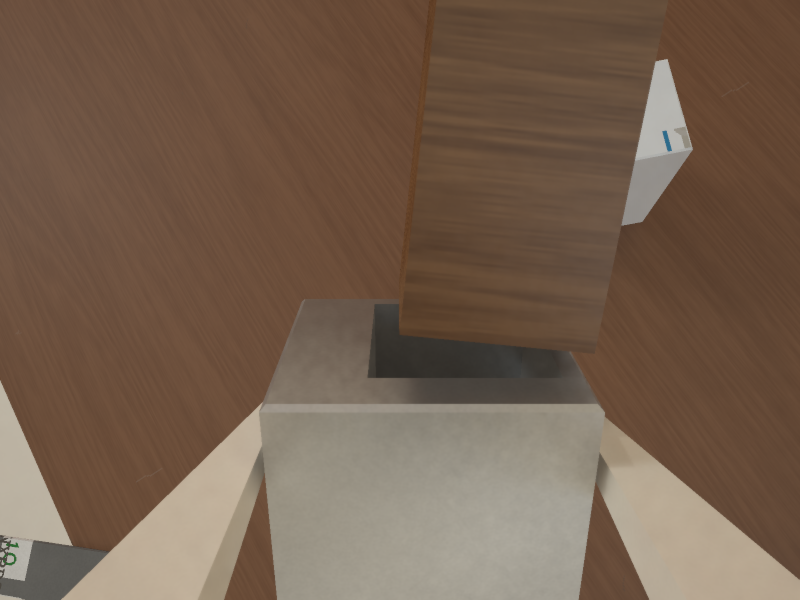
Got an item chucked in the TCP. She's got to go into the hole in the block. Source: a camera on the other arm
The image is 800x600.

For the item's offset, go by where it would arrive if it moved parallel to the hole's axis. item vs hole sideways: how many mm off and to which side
5.9 mm, right

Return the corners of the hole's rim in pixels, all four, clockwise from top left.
(374, 304), (526, 304), (563, 378), (367, 378)

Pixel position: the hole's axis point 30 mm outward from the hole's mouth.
(461, 206)

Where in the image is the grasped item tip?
(484, 313)

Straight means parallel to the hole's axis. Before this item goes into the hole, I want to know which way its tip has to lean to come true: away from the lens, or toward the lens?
Away from the lens

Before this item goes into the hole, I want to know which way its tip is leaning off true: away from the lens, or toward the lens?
Toward the lens

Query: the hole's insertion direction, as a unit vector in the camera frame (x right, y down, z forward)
[0.00, 0.93, 0.37]

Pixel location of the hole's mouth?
(457, 336)

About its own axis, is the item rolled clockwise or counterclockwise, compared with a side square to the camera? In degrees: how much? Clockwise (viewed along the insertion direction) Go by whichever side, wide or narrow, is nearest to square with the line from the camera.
counterclockwise, 10°

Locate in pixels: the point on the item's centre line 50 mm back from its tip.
(519, 78)

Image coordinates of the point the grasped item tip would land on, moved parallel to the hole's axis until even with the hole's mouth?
(483, 336)
